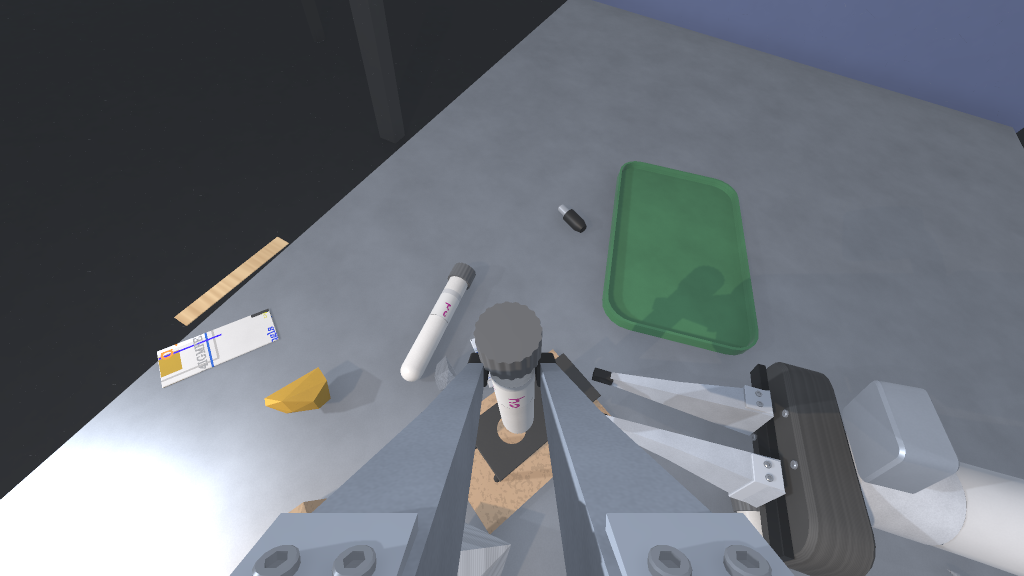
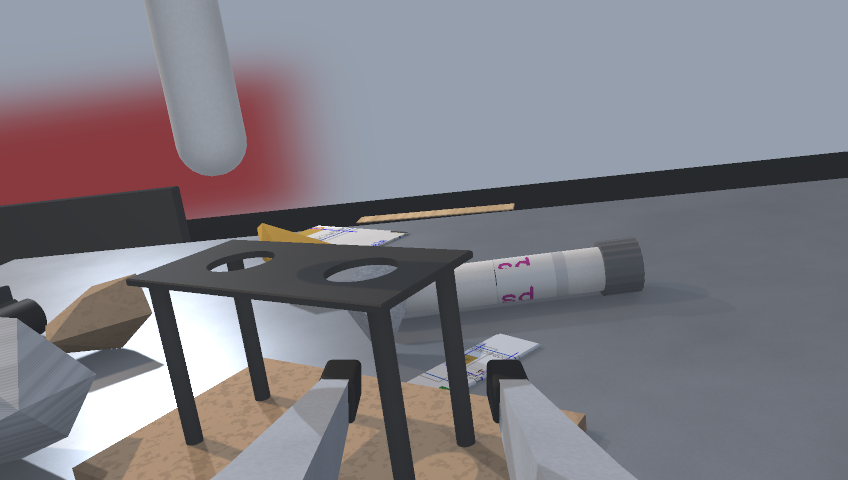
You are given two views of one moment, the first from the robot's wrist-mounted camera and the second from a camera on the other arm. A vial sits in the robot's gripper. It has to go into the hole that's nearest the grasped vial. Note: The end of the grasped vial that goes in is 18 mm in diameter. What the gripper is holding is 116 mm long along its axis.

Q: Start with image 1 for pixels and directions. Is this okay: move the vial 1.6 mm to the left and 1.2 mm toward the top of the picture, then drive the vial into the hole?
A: No. Swing the vial's tail end 8 deg to the right, pivoting on its lower end. Then make that move, and guide it straight in.
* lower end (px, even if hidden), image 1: (518, 420)
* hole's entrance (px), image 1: (511, 428)
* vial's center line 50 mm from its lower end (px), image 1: (515, 393)
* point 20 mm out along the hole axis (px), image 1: (514, 420)
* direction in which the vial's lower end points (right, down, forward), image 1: [0.04, 0.55, 0.84]
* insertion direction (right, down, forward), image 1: [-0.09, 0.55, 0.83]
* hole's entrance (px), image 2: (240, 260)
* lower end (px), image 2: (218, 175)
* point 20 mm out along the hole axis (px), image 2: (226, 189)
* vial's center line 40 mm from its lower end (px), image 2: (185, 20)
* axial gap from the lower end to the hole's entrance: 24.4 mm
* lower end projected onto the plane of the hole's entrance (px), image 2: (236, 263)
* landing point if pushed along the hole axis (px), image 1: (514, 430)
